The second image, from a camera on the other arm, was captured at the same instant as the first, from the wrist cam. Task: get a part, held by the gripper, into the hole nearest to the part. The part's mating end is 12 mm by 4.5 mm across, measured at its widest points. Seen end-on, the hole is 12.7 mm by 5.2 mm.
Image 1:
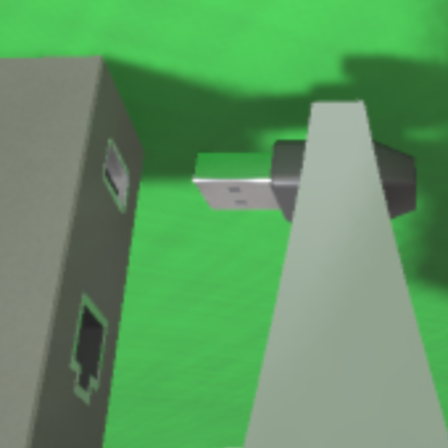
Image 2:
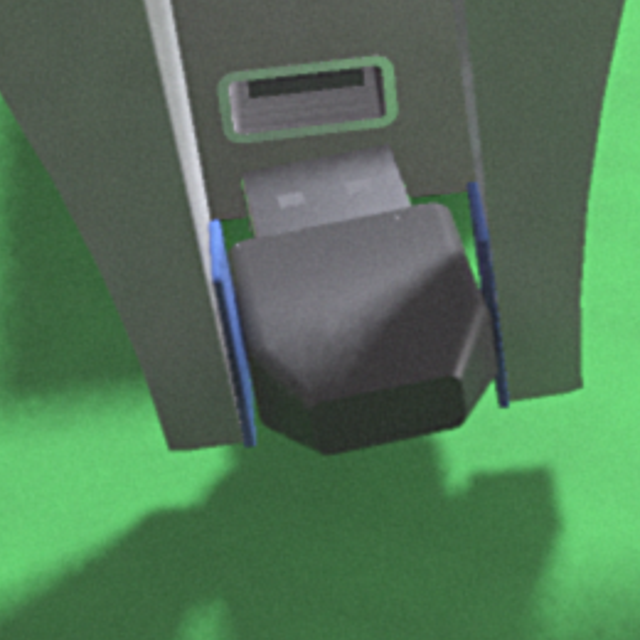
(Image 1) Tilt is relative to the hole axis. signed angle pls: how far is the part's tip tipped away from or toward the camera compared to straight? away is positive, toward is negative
+7°

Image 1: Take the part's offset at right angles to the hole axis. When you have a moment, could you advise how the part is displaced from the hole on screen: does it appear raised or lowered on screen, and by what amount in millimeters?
Lowered, 1.0 mm

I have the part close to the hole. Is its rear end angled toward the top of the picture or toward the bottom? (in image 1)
Bottom
